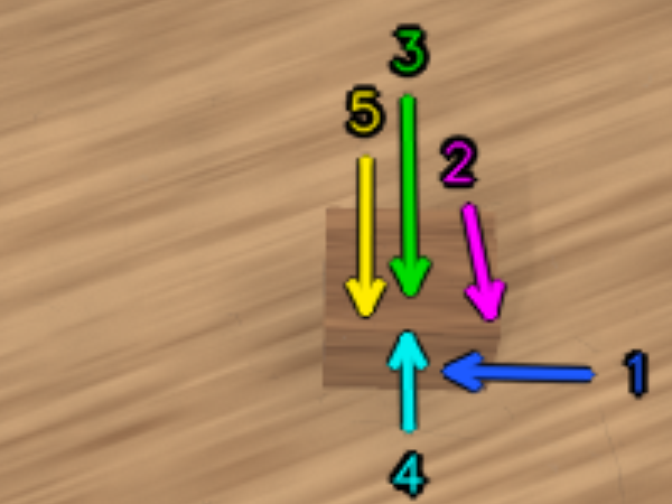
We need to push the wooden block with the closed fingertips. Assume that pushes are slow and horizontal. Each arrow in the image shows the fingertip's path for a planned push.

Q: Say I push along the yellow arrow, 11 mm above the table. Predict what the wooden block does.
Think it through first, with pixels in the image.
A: The push goes from (366, 160) to (365, 310).
In the image, it goes mostly down.
The center of mass is at (407, 300). Projected to the push's height, it's at (405, 314).
The push's line passes left of the center of mass.
Pushing down, left of the center of mass, turns it counterclockwise.
Answer: It slides, and turns counterclockwise by about 35° (seen from above).
